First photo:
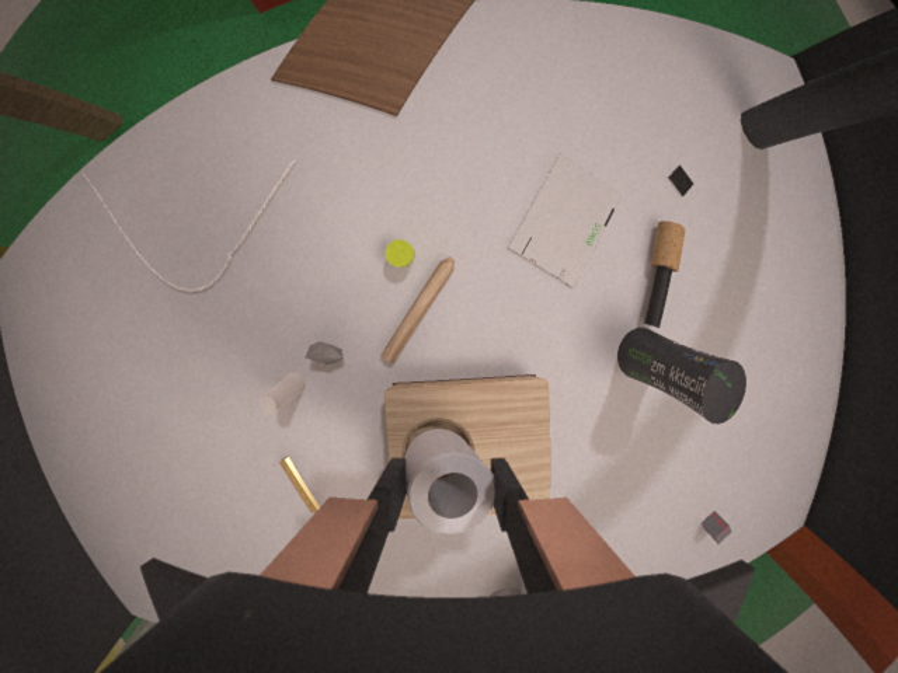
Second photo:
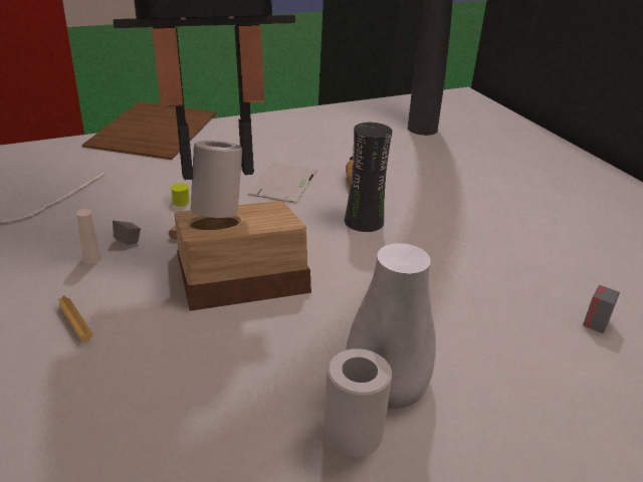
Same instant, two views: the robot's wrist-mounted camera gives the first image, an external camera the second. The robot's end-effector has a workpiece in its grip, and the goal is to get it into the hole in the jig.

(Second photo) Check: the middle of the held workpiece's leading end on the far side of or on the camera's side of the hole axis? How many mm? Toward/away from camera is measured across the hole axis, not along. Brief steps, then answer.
The second photo: leading end at (214, 211), hole at (214, 221)
The first photo: leading end at (438, 461), hole at (438, 453)
Let g be the gap along the axis, d the offset away from the second photo's camera, and s the offset to the right in the second photo
s ≈ 0.4 mm
In the second photo it looks 8.5 mm out along the axis: 0.95 g + 0.3 d = 8.5
In the first photo it looks 4.5 mm out along the axis: 0.26 g - 0.96 d - 0.04 s = 4.5
Solving: g = 9.6 mm, d = -2.1 mm
So: camera's side, 2.1 mm

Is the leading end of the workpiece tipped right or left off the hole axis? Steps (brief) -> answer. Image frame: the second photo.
Leading end at (214, 211)
50 mm back along its center line: (218, 150)
If it were straight, that would be at (209, 150)
The difference has a component of 9.0 px right
At about 1.29 px/mm, that's 9.0 / 1.29 = 7.0 mm
Its rear end leans asin(7.0 / 50) = 8° that way, so its leading end points left
So: left
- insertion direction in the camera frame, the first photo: [0.03, 0.03, 1.00]
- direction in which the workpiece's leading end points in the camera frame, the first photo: [-0.11, 0.04, 0.99]
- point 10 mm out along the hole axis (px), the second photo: (213, 209)
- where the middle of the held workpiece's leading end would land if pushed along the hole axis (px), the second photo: (215, 222)
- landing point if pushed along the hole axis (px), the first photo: (438, 457)

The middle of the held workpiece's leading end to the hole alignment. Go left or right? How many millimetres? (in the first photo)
left, 0.5 mm
